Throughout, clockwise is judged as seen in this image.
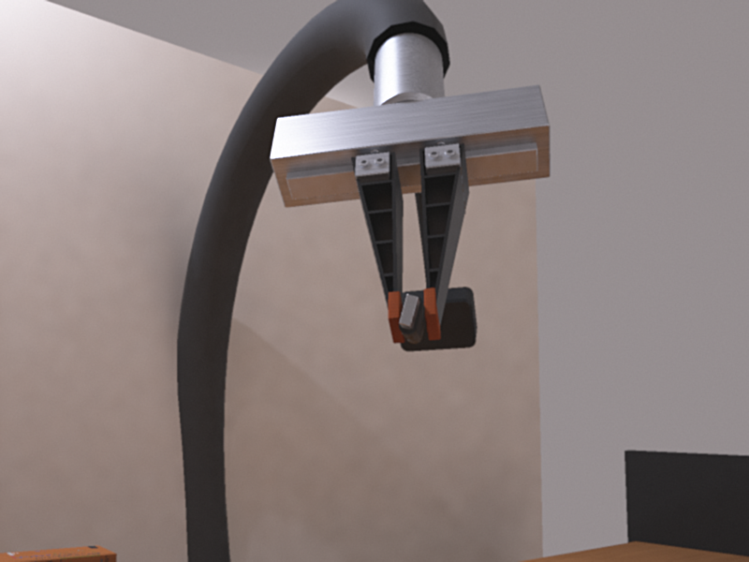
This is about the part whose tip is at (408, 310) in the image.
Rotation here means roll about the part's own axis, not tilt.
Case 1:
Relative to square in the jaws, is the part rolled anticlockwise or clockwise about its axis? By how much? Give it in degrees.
Clockwise, 19.9°
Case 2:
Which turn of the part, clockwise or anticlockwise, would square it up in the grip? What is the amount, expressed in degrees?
Anticlockwise, 19.9°
